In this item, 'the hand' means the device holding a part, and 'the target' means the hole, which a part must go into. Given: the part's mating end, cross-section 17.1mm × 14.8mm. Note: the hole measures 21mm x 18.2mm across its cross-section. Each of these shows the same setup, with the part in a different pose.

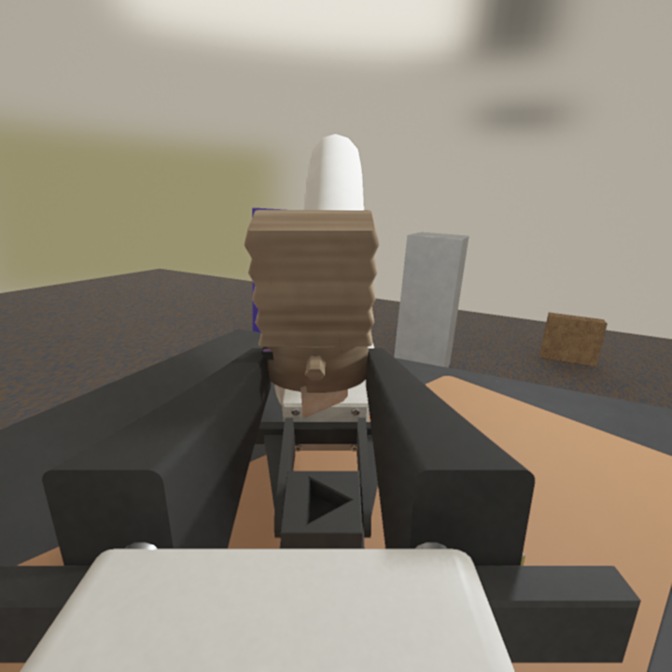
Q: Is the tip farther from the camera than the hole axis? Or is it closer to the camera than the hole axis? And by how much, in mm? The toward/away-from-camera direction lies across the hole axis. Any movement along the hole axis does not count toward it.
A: 0.0 mm
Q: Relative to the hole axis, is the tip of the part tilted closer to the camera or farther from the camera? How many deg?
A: 0°
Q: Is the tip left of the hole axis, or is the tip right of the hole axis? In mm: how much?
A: 0.0 mm
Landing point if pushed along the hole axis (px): [322, 499]
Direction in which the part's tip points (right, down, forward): [0.00, 0.80, 0.61]
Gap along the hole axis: 60.3 mm

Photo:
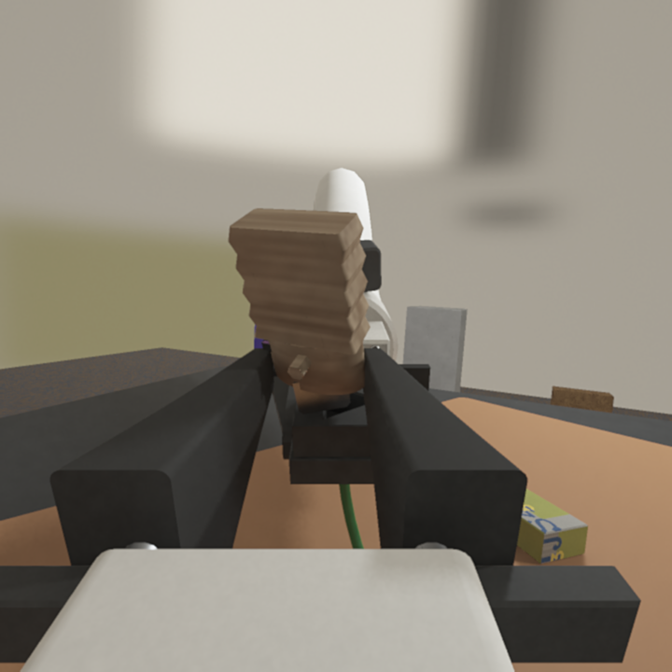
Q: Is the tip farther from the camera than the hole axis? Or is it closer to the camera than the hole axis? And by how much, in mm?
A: Closer, 3.9 mm
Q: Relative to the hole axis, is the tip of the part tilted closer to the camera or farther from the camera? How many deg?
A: Farther, 11°
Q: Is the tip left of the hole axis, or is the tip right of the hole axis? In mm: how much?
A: Left, 6.5 mm
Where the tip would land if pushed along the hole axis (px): [323, 406]
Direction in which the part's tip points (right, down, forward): [0.10, 0.80, 0.59]
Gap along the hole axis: 1.8 mm

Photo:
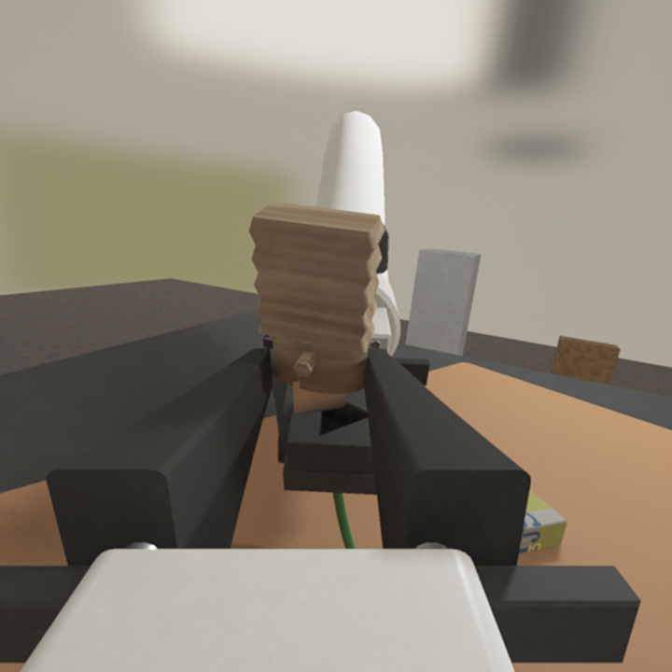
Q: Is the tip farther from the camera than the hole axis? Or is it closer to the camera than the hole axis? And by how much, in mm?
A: Closer, 3.4 mm
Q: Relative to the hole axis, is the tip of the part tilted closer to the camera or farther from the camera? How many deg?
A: 0°
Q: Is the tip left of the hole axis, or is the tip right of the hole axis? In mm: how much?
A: Left, 7.2 mm
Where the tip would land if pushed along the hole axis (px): [317, 419]
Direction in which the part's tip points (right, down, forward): [-0.03, 0.82, 0.57]
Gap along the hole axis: 8.3 mm

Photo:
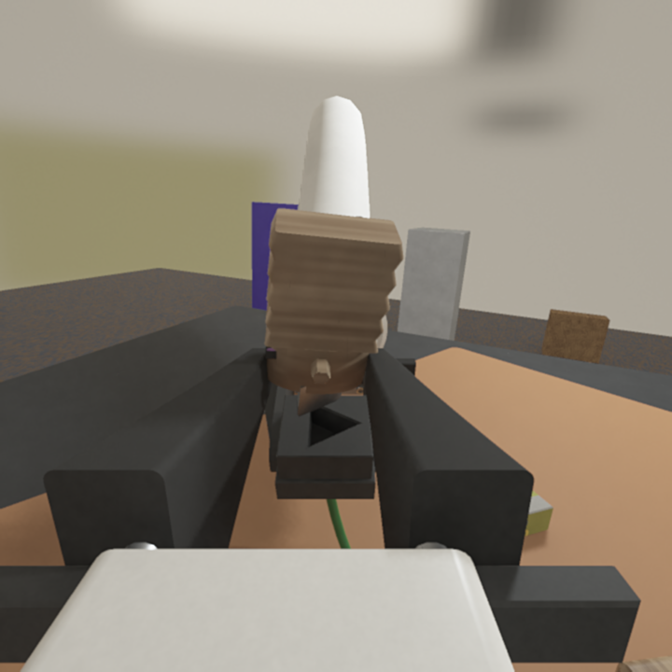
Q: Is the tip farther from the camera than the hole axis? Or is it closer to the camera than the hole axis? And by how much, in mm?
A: Closer, 2.0 mm
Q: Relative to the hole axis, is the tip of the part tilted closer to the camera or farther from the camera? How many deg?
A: Farther, 3°
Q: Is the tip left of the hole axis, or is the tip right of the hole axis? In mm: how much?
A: Left, 4.7 mm
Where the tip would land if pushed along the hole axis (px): [312, 427]
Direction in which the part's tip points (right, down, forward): [-0.14, 0.76, 0.63]
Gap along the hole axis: 14.1 mm
